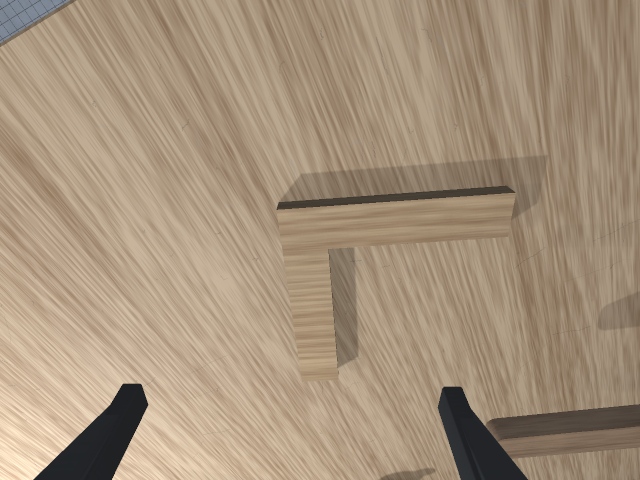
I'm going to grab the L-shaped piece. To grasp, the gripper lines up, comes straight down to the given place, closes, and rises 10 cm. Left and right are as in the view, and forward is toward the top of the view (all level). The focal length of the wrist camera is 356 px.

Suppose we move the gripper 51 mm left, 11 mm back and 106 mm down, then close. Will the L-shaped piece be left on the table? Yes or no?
Yes

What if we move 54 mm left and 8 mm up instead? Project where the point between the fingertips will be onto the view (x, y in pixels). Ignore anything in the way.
[136, 413]

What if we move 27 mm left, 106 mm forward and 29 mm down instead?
[196, 77]
